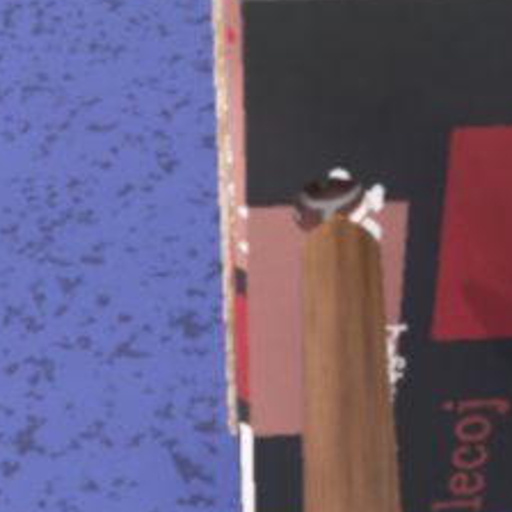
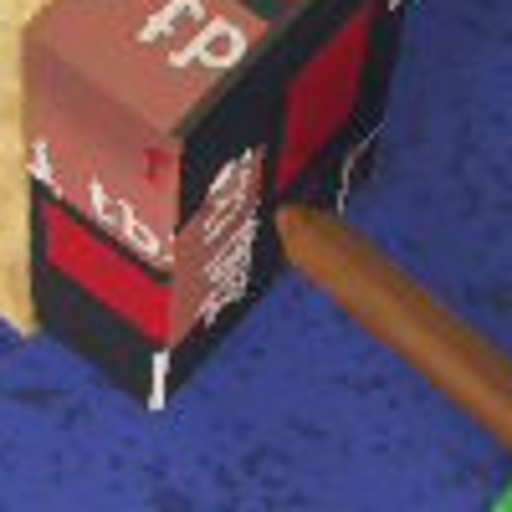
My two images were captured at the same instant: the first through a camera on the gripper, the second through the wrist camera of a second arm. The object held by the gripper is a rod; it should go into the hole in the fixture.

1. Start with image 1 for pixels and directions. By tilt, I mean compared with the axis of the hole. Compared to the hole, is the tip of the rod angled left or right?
Right.
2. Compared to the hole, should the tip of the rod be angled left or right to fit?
Left.
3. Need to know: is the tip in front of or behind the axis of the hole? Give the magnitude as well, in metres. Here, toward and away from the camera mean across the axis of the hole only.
In front, 0.005 m
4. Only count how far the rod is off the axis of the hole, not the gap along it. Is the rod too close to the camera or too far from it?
Too close
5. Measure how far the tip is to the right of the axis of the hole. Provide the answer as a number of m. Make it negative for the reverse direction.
+0.001
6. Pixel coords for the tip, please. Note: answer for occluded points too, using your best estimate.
(339, 222)
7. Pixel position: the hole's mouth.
(331, 208)
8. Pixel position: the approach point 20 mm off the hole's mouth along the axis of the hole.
(350, 336)
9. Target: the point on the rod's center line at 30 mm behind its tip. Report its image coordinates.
(349, 443)
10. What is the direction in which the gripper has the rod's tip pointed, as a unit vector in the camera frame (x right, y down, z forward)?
[0.00, -0.71, 0.70]
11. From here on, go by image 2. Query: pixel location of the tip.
(280, 211)
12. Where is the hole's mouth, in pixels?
(222, 187)
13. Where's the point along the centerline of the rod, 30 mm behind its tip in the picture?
(473, 373)
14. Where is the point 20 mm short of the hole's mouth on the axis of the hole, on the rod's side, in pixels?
(353, 284)
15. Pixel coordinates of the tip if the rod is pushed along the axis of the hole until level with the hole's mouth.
(223, 168)
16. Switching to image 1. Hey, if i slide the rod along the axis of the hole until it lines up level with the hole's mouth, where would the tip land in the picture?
(331, 170)
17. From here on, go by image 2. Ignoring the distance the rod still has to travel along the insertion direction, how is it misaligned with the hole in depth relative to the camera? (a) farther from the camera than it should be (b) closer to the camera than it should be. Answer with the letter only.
b
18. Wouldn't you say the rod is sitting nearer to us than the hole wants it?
Yes
